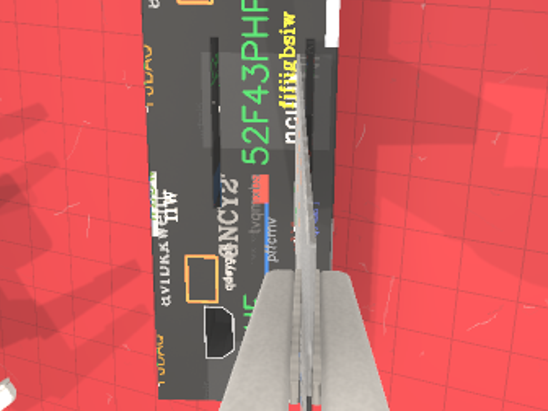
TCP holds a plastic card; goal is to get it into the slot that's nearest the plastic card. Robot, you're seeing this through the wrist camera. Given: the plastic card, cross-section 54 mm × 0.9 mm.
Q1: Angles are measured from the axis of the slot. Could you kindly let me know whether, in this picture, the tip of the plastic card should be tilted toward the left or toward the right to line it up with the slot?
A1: The tip should be tilted toward the right.
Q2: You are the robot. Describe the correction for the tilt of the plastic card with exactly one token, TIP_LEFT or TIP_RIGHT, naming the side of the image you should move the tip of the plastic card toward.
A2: TIP_RIGHT
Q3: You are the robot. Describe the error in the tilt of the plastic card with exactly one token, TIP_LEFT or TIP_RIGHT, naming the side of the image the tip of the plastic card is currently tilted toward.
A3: TIP_LEFT
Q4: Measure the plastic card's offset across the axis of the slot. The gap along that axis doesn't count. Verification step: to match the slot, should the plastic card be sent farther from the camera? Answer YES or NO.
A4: NO
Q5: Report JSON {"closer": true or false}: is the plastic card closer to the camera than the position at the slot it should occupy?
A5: {"closer": false}
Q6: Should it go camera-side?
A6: Yes.
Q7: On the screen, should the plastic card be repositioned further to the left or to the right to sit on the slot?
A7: It should be repositioned further to the right.
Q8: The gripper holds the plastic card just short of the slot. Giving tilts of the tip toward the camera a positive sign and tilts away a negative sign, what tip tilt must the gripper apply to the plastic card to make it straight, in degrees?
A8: -6°
